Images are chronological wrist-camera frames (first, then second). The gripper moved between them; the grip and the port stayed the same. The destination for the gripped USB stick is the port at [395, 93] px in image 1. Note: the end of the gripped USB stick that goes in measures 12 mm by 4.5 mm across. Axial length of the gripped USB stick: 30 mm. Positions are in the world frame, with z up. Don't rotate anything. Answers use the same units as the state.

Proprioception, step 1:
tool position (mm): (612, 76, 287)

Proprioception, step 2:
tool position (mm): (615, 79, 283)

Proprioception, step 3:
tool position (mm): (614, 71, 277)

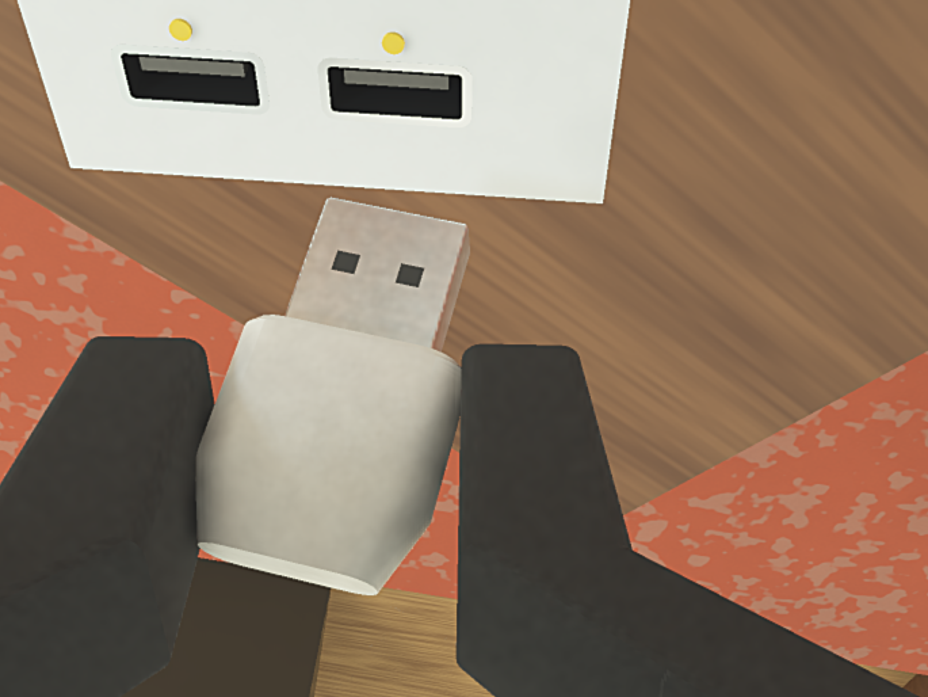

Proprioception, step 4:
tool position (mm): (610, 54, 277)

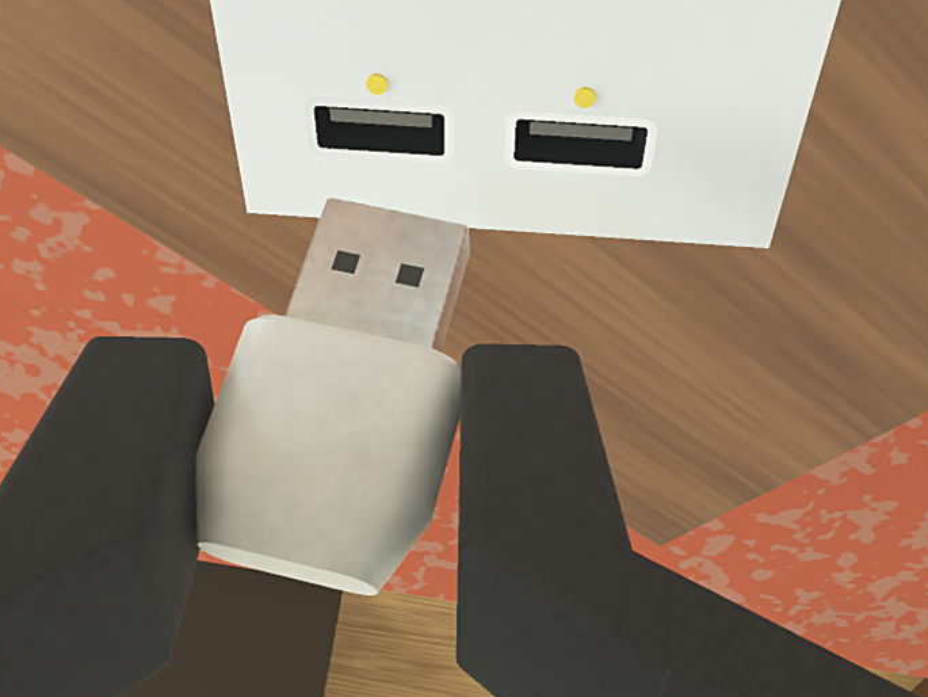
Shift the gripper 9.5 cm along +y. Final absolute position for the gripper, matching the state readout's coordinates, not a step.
(610, 149, 277)
